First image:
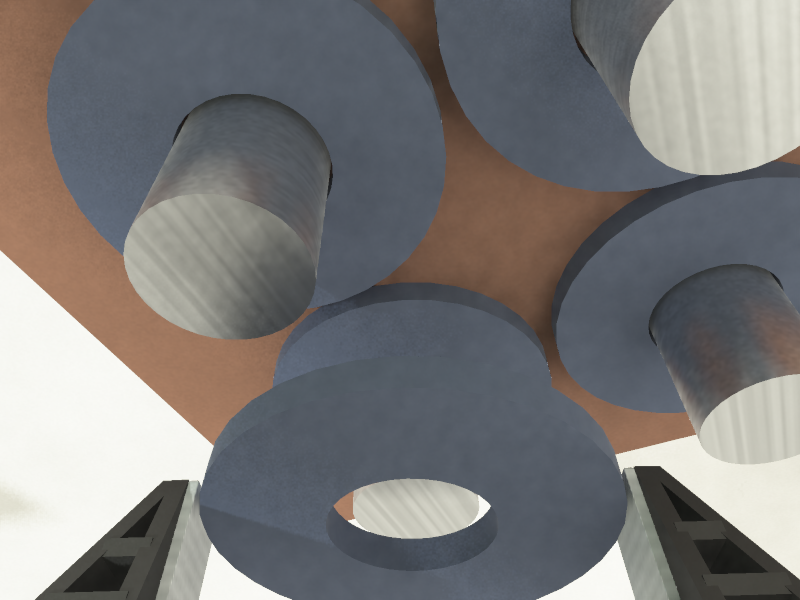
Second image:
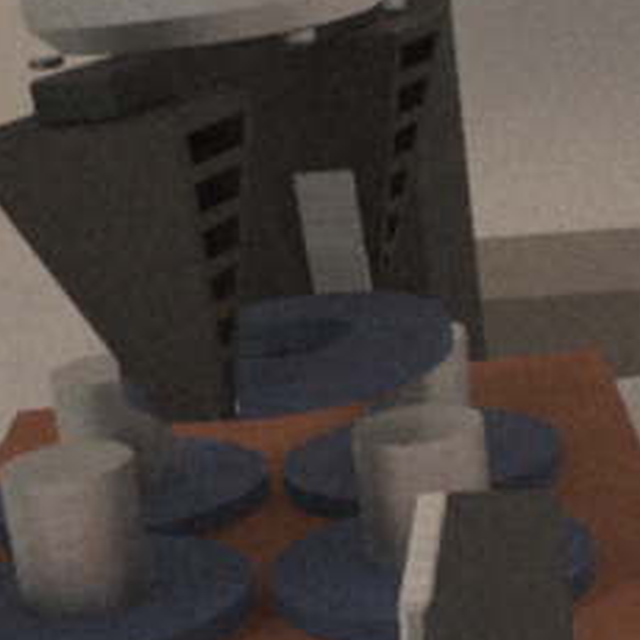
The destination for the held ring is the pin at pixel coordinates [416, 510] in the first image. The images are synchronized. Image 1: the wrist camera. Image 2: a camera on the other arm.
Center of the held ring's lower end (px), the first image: (411, 495)
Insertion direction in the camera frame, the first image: [-0.02, -0.67, 0.74]
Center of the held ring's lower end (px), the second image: (290, 366)
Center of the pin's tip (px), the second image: (417, 423)
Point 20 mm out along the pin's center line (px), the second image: (402, 295)
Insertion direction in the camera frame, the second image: [0.09, 0.93, 0.36]
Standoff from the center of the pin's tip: 9.1 mm
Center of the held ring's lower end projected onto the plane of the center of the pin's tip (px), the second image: (297, 423)
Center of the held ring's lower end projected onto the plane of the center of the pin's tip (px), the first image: (409, 436)
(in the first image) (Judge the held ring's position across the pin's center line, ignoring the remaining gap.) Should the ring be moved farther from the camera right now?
Yes
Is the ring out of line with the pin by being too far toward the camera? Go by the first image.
Yes
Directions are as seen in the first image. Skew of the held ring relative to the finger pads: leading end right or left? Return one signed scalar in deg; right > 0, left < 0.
1
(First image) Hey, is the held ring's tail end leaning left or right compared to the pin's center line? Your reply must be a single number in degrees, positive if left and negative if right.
1
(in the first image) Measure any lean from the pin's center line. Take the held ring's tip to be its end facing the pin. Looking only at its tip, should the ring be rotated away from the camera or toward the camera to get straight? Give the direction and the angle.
Toward the camera, 2°
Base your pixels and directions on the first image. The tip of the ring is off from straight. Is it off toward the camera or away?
away
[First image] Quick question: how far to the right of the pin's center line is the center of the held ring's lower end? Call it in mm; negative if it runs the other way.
-0.5
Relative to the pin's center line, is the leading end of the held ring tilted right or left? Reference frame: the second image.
Right
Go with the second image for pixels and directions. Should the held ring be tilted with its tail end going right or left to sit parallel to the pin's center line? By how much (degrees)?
2° right
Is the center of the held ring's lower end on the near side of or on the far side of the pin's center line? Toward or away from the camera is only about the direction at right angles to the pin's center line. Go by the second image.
Far side
